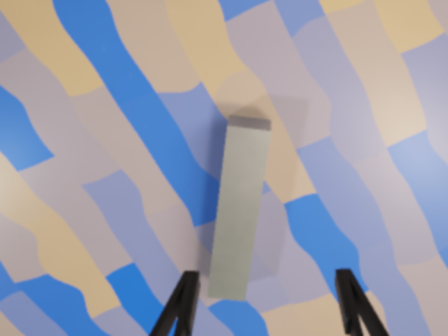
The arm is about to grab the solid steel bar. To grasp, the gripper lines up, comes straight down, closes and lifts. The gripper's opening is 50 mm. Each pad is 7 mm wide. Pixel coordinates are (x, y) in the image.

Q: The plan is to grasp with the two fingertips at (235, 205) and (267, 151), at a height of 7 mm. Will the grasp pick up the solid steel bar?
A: No
